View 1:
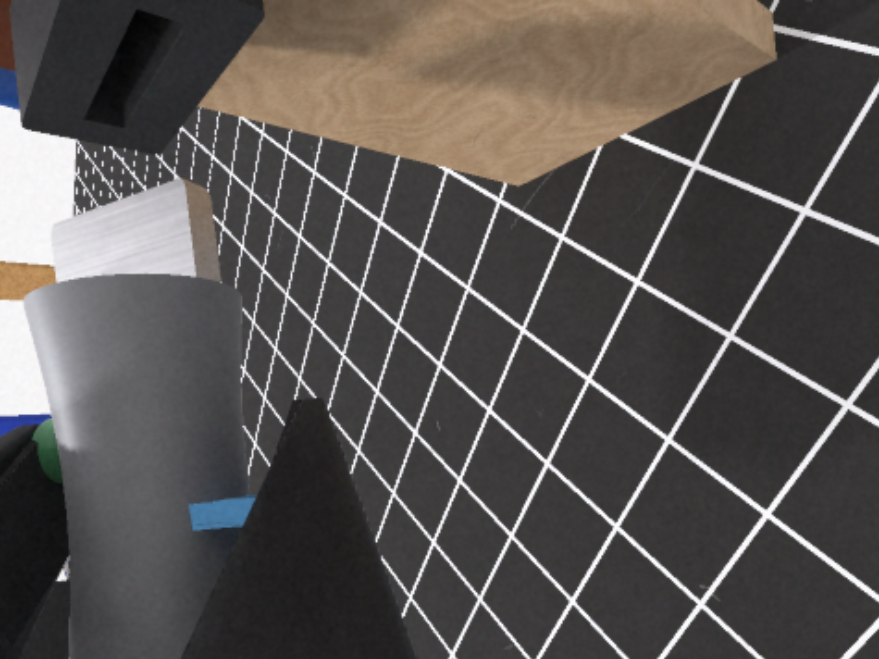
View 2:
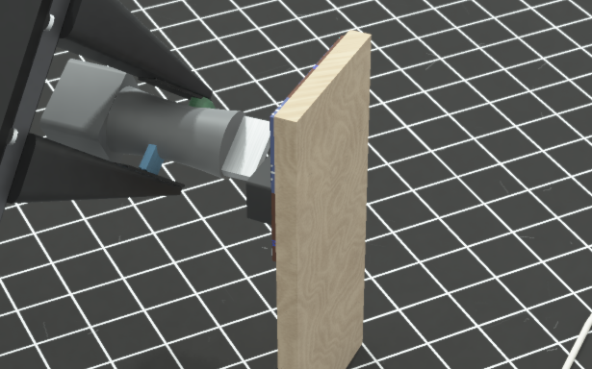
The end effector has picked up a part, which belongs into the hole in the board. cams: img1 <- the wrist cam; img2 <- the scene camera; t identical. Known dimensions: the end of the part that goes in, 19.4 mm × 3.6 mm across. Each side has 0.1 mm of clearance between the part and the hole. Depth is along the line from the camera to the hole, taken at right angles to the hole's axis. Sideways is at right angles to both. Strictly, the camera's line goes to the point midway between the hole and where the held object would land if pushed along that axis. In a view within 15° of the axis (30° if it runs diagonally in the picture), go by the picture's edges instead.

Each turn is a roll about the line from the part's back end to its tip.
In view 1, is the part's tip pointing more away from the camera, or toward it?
Away
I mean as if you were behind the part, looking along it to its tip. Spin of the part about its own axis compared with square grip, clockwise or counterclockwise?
Counterclockwise
